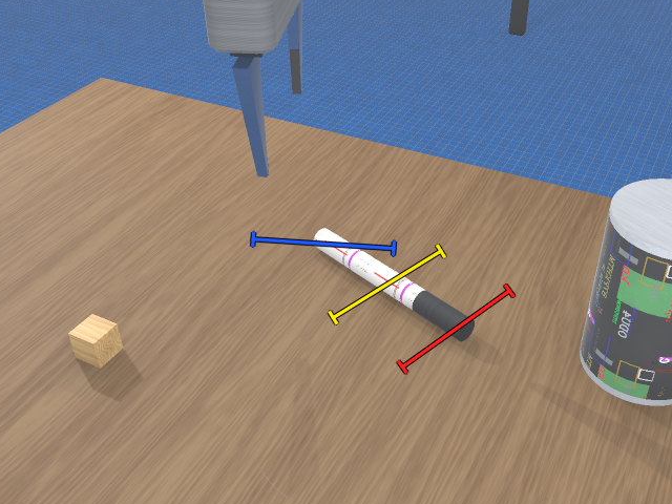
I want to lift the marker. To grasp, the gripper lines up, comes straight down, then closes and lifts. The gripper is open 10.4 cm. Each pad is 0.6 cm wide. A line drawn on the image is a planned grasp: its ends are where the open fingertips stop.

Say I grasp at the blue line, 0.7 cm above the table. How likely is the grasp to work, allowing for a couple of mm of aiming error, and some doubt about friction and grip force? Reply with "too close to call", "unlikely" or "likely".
unlikely
